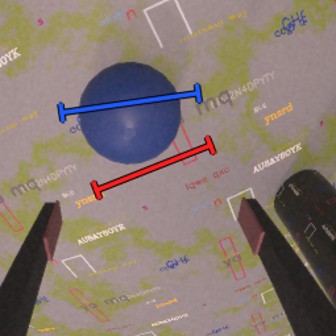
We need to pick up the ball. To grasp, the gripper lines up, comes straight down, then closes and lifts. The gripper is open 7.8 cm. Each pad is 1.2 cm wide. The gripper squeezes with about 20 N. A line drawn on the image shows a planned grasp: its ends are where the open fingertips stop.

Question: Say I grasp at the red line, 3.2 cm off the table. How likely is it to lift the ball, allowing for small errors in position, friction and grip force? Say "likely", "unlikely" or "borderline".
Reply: unlikely
